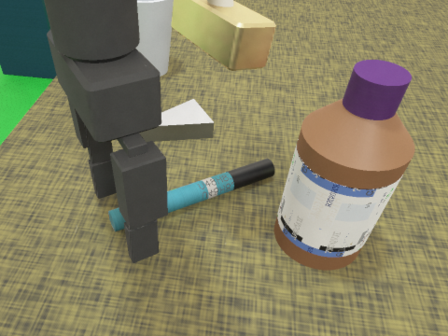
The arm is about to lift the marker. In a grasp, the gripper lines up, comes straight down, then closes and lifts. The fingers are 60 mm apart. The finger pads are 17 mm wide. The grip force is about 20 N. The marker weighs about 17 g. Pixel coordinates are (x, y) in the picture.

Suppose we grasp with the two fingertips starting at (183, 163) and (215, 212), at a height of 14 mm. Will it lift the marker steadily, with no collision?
No
